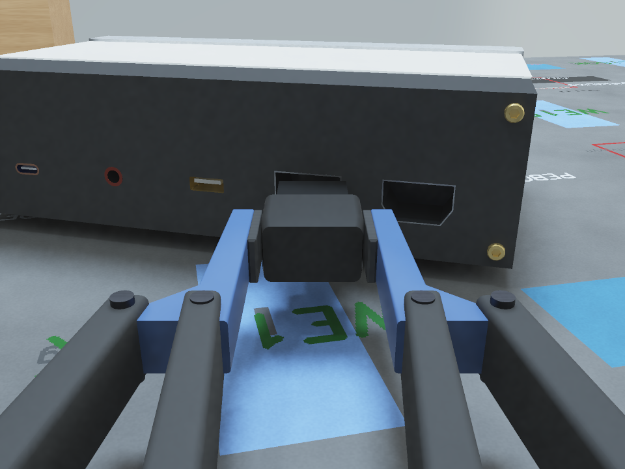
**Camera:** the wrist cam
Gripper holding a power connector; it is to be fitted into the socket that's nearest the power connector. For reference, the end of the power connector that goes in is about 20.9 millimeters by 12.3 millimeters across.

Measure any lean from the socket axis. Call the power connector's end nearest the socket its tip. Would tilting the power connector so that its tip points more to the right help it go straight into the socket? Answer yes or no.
yes

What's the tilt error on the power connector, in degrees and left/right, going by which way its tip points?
15° left

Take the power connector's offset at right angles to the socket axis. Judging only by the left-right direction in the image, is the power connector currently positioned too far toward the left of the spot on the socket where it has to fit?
No
